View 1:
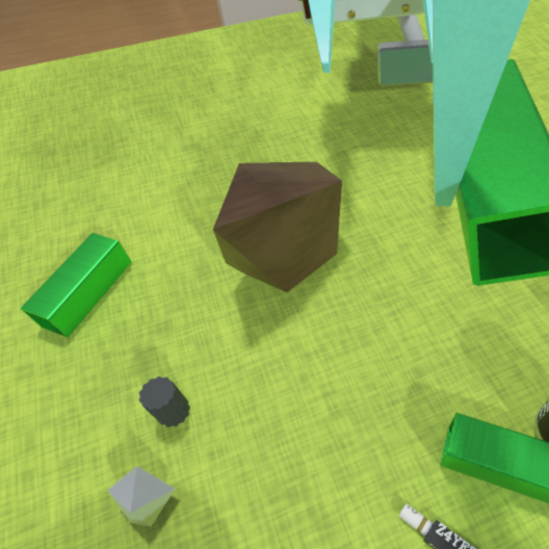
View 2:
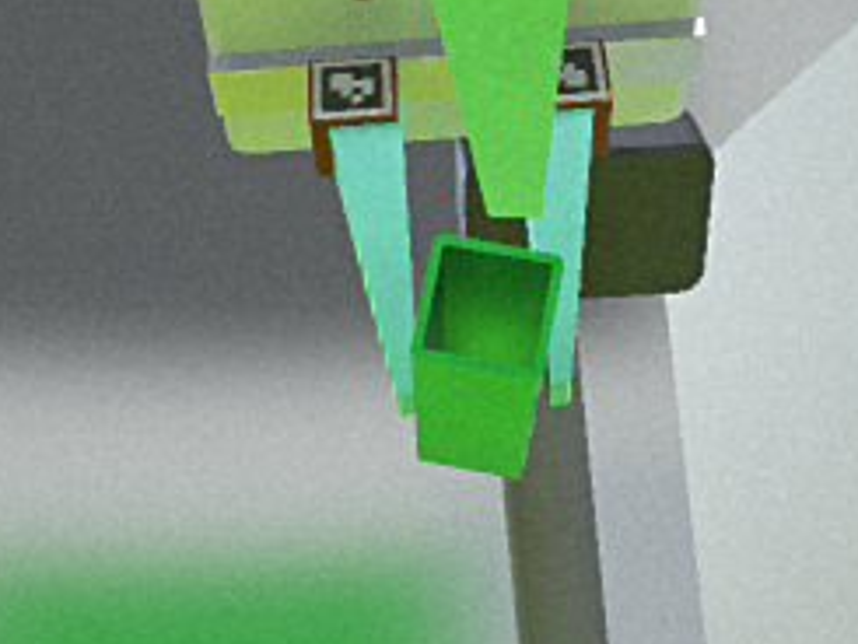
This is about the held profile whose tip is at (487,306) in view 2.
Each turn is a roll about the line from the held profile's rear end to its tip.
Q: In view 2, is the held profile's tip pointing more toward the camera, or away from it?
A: Toward

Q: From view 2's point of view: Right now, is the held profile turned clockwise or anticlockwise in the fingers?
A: Clockwise
